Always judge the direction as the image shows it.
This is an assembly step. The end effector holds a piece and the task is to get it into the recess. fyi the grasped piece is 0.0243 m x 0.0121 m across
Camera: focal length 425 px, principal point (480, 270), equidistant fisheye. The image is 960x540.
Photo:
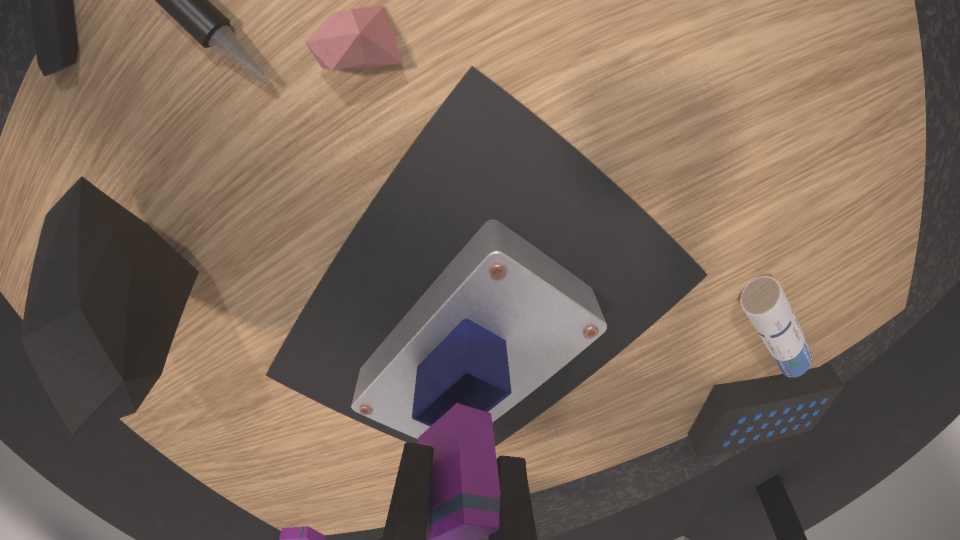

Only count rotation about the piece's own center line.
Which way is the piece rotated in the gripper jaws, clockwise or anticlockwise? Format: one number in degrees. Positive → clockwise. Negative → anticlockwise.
22

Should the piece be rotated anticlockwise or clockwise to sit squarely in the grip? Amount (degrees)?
Anticlockwise, 22°
